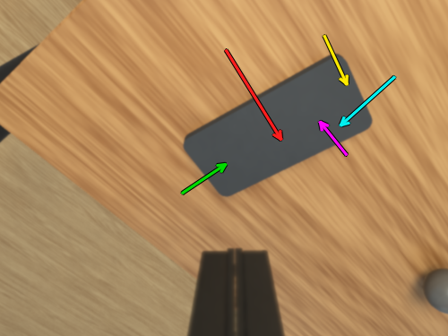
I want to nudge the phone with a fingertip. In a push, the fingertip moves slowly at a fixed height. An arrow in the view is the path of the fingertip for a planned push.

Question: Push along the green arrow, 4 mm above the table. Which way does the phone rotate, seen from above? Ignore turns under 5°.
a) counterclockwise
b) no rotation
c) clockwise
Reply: b
